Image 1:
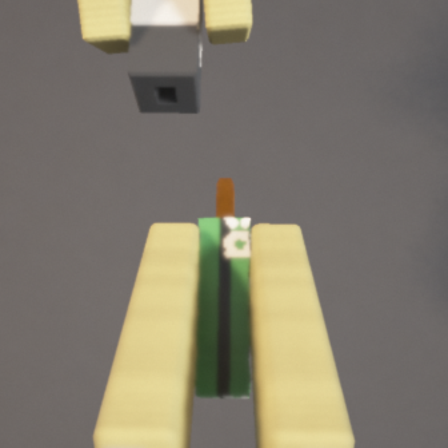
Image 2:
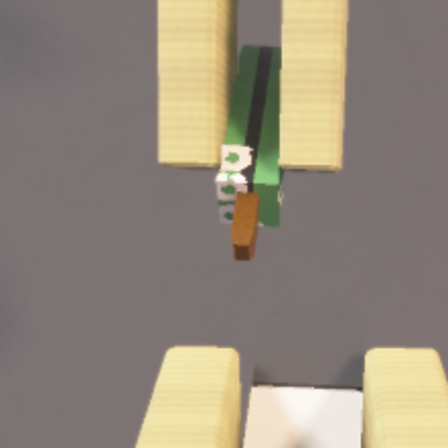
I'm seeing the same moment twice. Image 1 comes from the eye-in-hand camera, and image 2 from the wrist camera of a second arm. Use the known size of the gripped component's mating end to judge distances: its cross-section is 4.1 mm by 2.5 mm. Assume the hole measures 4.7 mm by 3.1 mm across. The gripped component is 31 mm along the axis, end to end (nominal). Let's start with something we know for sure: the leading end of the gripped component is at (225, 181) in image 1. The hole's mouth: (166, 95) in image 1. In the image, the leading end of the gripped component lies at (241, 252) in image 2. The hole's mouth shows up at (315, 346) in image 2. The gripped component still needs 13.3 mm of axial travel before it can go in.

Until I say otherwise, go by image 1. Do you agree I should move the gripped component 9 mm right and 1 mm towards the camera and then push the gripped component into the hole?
No. That move goes the wrong way. Swing the gripped component's rear end 3° away from the camera, pivoting on its tip. Roll it 3° clockwise, as seen from its rear end. Move the gripped component 9 mm left and 1 mm towards the camera. Then guide it straight in.
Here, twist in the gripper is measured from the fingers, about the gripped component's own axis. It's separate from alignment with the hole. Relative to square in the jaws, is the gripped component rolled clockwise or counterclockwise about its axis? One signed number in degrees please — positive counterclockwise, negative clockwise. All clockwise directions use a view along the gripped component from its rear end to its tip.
3
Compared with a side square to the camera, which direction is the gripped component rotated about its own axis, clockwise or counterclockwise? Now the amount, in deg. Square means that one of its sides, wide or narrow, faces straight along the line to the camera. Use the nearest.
Counterclockwise, 3°
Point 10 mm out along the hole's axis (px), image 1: (163, 156)
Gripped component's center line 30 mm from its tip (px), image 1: (223, 391)
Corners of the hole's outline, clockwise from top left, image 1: (154, 87), (174, 87), (177, 103), (158, 103)
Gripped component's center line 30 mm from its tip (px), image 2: (268, 72)
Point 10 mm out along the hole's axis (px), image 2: (321, 269)
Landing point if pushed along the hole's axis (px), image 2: (226, 350)
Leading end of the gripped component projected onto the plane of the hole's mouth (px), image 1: (226, 101)
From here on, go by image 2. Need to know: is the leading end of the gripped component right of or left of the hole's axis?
Left
